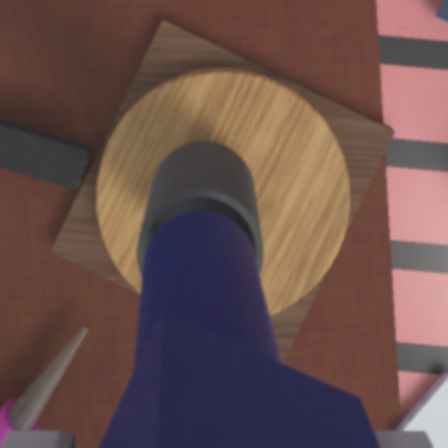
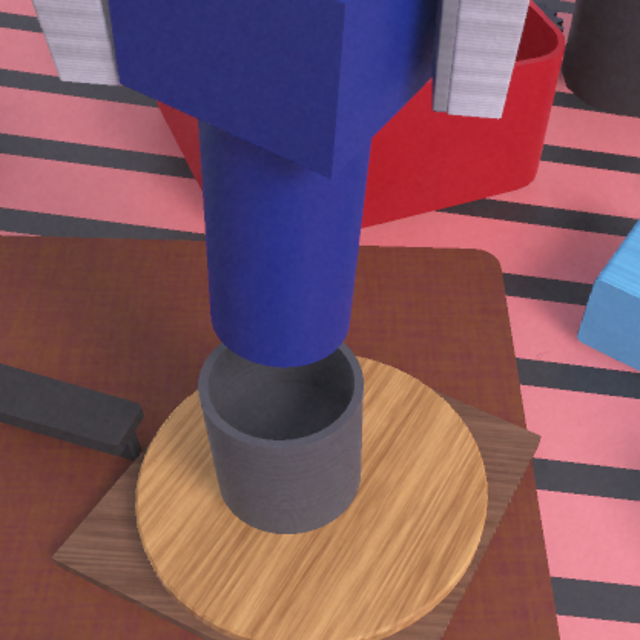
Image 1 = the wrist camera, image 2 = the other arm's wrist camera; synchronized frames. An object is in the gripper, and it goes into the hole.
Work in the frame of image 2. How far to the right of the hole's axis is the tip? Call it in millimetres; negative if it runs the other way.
1.0

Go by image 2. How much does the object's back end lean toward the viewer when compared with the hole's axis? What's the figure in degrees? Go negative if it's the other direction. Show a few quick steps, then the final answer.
Tip at [281, 321]
50 mm back along its center line: [286, 133]
If it were straight, that would be at [265, 134]
The difference has a component of 1.2 px away from the viewer
At about 3.33 px/mm, that's 1.2 / 3.33 = 0.4 mm
Its back end leans asin(0.4 / 50) = 0° that way
Answer: 0

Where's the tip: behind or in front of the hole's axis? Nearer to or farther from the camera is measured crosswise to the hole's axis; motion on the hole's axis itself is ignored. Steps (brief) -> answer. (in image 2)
Image 2: tip at [281, 321], hole at [282, 381]
Image 1: tip at [199, 263], hole at [200, 253]
Let g be the gap along the axis, d the offset away from image 2's camera, and s the offset to the right in image 2
s ≈ 1.0 mm
In image 2 it looks 13.9 mm out along the axis: 0.63 g + 0.77 d = 13.9
In image 1 it looks 2.5 mm out along the axis: 0.5 g - 0.85 d - 0.18 s = 2.5
Solving: g = 15.1 mm, d = 5.7 mm
Answer: behind

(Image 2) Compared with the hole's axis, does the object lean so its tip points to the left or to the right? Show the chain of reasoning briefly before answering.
Tip at [281, 321]
50 mm back along its center line: [286, 133]
If it were straight, that would be at [265, 134]
The difference has a component of 21.2 px to the right
At about 5.5 px/mm, that's 21.2 / 5.5 = 3.9 mm
Its back end leans asin(3.9 / 50) = 4° that way, so its tip points to the left
Answer: left
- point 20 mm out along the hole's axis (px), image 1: [198, 294]
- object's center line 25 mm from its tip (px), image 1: [203, 322]
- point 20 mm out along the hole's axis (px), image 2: [277, 325]
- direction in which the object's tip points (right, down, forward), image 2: [-0.19, 0.58, 0.79]
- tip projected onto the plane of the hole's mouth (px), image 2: [284, 363]
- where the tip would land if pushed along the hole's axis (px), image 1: [200, 234]
